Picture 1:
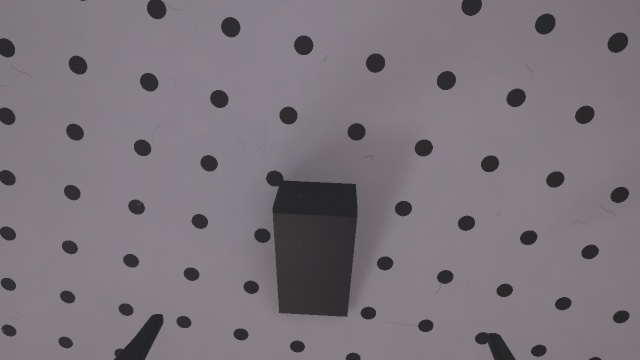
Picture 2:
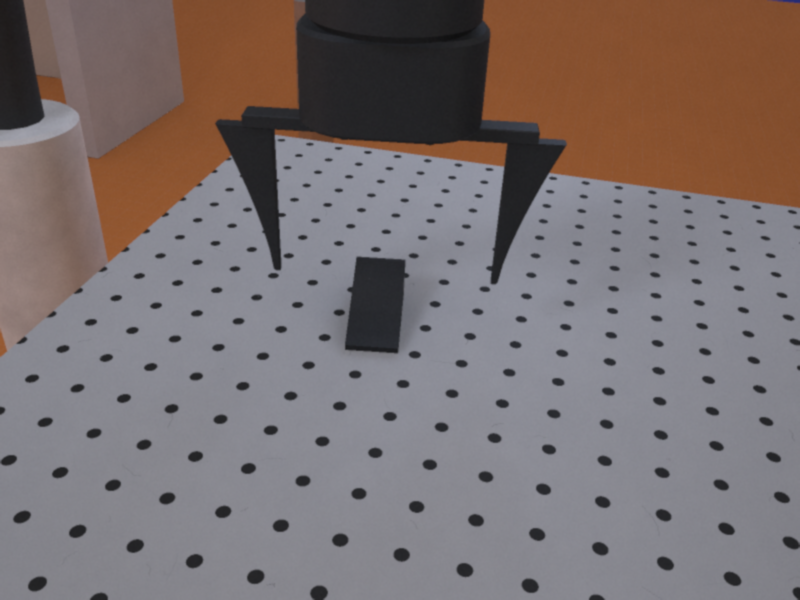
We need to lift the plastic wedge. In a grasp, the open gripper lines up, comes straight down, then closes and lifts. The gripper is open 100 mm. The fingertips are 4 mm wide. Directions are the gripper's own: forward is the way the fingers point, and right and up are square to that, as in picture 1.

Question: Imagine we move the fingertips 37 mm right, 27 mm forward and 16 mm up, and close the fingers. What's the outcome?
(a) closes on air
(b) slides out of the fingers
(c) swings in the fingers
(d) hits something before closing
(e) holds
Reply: d

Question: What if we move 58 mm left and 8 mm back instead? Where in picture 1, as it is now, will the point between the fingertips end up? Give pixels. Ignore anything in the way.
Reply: (128, 335)

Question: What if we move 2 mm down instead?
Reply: (324, 332)

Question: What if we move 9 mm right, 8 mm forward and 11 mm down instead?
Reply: (350, 341)
